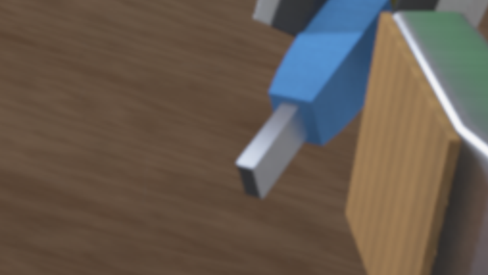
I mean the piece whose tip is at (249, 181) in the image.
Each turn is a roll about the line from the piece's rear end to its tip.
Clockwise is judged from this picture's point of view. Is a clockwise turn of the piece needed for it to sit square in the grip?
yes
